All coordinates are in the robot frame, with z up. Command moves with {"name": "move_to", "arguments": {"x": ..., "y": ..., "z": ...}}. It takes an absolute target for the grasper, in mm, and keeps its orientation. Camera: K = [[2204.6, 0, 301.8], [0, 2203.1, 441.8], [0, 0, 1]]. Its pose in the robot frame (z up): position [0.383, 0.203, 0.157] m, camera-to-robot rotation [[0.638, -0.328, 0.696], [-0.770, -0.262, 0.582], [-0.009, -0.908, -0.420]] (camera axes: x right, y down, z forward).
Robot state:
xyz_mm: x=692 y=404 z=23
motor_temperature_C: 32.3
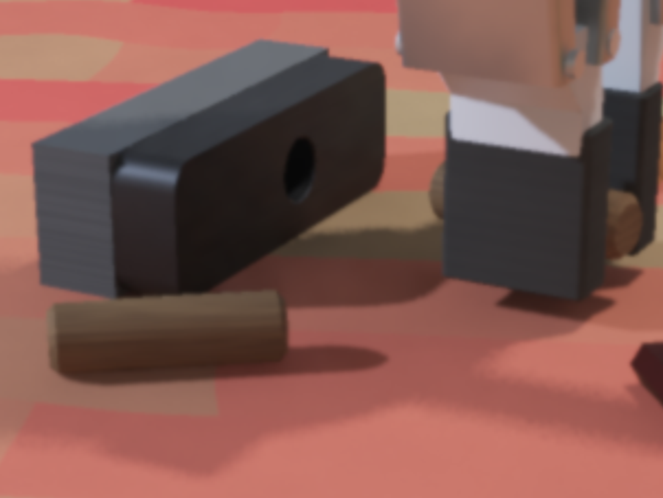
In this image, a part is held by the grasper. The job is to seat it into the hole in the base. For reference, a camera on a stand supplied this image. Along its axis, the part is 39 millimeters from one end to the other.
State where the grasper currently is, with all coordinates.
x=692 y=404 z=23
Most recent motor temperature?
32.3 C
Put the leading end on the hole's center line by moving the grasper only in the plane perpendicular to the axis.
{"name": "move_to", "arguments": {"x": 692, "y": 404, "z": 22}}
